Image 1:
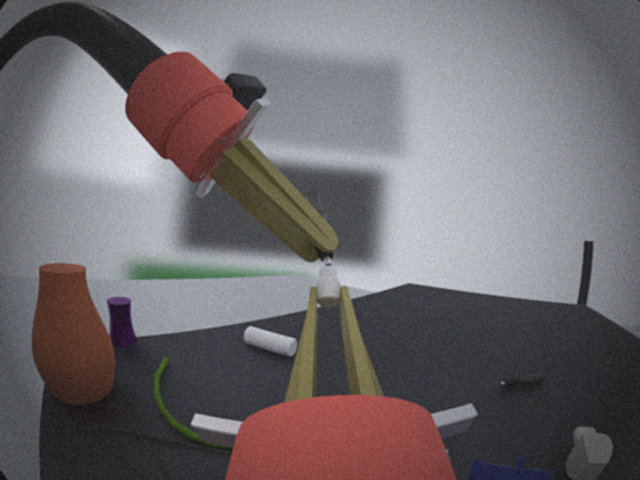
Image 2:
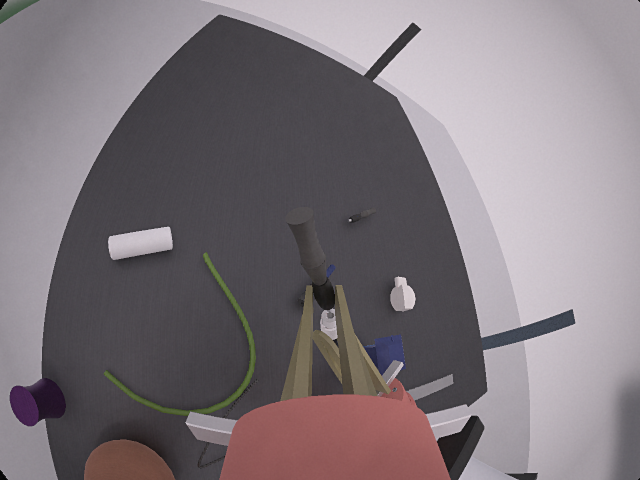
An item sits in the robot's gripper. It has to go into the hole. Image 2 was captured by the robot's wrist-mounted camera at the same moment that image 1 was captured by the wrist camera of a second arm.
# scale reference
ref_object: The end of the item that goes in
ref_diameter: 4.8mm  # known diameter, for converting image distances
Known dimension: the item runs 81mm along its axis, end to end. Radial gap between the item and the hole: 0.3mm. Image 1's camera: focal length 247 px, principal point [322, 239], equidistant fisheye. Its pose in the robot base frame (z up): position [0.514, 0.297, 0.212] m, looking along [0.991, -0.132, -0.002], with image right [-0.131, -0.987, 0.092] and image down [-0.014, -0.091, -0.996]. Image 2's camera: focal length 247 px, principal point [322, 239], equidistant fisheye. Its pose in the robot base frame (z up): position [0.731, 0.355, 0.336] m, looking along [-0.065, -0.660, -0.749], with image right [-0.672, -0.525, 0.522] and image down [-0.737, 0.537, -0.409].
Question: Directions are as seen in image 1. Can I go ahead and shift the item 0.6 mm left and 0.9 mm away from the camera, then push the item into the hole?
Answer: Not yet. That move goes the wrong way. Tilt the item's tail end 8 deg right and 3 deg toward the camera, pivoting on its leading end. Shift the item 0.6 mm left and 0.9 mm toward the camera. Then slide it straight in.
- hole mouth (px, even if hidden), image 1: [327, 270]
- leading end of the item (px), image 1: [328, 265]
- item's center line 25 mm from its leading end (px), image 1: [322, 239]
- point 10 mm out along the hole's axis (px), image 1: [327, 259]
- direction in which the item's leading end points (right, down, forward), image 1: [0.16, 0.71, -0.69]
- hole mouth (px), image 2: [330, 315]
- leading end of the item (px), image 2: [329, 309]
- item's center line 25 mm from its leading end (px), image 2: [322, 288]
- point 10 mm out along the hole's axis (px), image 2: [329, 306]
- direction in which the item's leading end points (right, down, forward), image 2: [0.19, 0.74, 0.65]
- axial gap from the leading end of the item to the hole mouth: 5.3 mm
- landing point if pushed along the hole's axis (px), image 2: [329, 314]
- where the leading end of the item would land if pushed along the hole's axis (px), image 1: [328, 271]
